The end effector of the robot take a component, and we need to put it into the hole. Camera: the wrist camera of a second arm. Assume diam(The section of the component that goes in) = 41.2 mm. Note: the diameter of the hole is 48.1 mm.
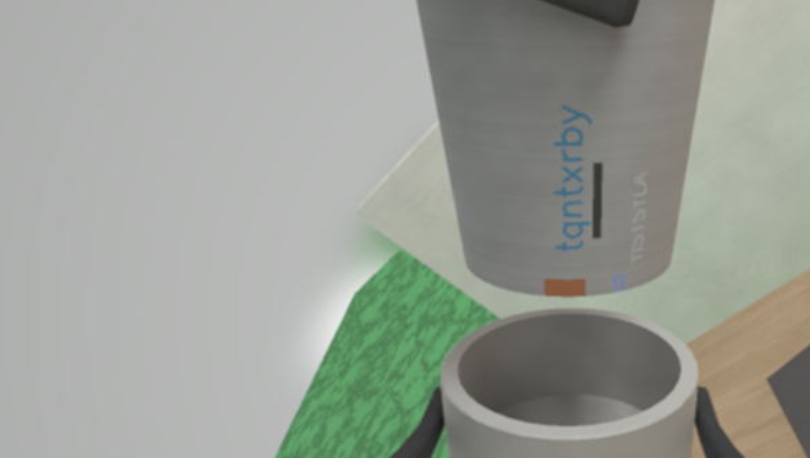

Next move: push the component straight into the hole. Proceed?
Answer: Yes. It's lined up and straight, so slide it straight in.
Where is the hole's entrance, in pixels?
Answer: [569, 362]
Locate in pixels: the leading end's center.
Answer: [568, 254]
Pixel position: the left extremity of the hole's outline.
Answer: [458, 363]
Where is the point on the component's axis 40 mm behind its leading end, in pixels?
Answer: [566, 42]
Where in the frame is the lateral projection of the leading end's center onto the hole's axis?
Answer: [568, 254]
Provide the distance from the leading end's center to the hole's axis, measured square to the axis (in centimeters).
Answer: 0.0 cm
